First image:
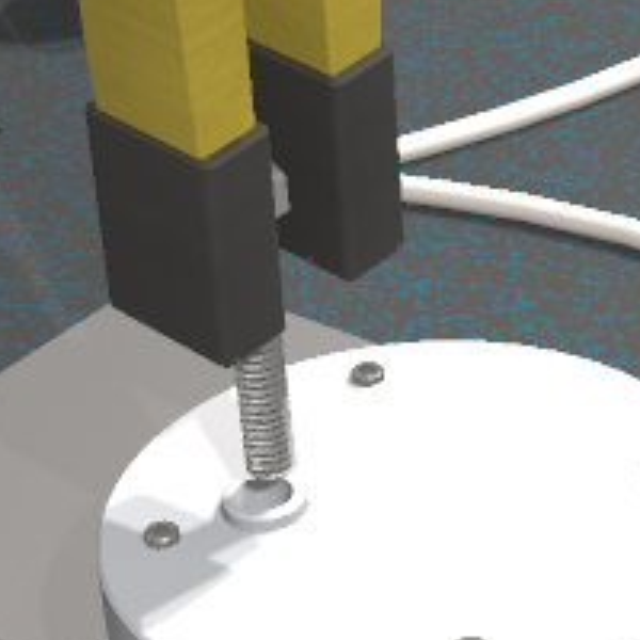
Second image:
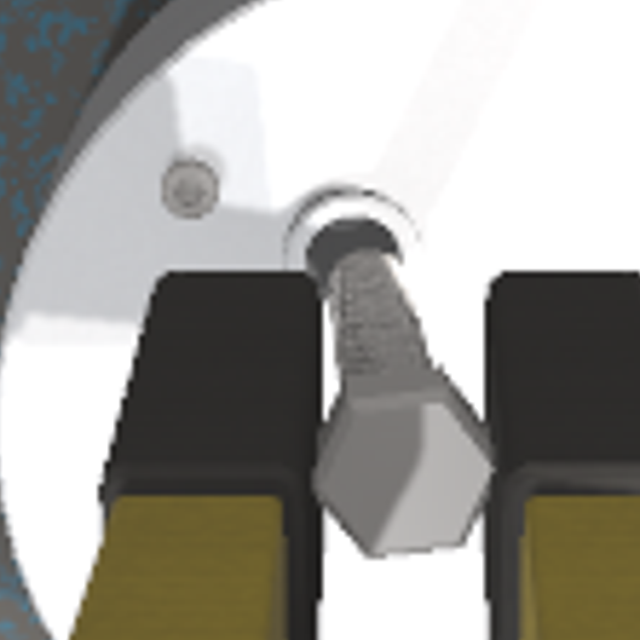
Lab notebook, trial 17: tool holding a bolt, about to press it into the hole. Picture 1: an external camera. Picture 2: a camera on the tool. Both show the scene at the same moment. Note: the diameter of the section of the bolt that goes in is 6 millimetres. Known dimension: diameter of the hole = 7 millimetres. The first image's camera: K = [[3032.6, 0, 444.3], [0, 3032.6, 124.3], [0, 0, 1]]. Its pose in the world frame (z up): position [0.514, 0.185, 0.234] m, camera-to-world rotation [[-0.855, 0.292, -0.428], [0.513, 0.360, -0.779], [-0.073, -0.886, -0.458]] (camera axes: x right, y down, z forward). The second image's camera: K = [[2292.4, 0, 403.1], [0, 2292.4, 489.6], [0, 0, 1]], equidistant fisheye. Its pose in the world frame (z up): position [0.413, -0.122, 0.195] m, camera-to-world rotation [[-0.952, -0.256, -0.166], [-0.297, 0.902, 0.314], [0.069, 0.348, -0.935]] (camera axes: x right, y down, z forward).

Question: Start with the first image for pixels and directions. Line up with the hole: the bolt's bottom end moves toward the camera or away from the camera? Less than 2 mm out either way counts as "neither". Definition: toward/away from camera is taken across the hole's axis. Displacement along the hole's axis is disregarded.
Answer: neither
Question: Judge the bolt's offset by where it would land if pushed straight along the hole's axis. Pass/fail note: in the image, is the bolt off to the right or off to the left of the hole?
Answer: Off to the right
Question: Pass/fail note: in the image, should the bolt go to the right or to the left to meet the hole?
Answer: To the left
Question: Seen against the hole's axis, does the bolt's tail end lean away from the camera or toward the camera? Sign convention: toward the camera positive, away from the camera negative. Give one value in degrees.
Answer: 0.0
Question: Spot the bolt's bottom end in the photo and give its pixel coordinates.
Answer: (271, 467)
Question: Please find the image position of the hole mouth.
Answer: (263, 493)
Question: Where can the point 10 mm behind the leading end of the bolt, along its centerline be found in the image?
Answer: (263, 393)
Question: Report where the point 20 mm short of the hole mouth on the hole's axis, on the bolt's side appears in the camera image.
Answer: (245, 346)
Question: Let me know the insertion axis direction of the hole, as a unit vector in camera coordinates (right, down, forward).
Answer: [0.07, 0.89, 0.46]
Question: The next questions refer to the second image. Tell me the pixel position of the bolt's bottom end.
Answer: (368, 288)
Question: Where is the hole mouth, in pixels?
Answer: (353, 262)
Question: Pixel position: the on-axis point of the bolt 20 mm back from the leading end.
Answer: (385, 374)
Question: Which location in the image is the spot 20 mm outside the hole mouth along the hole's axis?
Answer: (368, 342)
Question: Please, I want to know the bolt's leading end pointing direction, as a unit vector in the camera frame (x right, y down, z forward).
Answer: [-0.07, -0.35, 0.94]
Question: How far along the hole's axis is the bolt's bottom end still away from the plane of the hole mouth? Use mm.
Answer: 3.6 mm
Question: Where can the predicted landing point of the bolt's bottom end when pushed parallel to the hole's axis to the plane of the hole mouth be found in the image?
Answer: (365, 275)
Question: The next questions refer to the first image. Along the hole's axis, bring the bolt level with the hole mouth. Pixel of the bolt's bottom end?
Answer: (274, 492)
